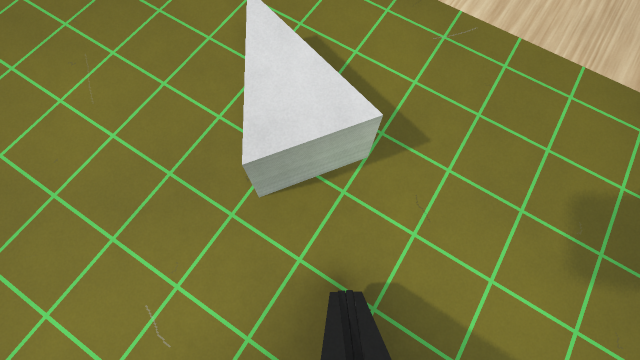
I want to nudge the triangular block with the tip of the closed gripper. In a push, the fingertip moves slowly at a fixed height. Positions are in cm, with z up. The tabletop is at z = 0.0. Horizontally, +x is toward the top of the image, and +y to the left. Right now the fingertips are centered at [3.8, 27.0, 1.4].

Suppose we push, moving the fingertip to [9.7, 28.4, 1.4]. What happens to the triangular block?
It slides along with almost no turn.

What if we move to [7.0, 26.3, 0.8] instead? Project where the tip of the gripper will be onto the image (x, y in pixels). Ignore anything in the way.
[359, 214]

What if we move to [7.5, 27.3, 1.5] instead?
[334, 195]

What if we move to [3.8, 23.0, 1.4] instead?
[465, 301]
